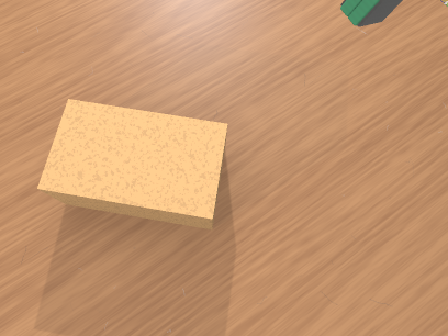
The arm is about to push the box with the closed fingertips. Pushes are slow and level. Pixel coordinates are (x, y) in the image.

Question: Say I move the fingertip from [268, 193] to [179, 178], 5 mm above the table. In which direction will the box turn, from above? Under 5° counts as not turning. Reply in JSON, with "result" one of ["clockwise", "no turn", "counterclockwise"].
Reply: {"result": "no turn"}
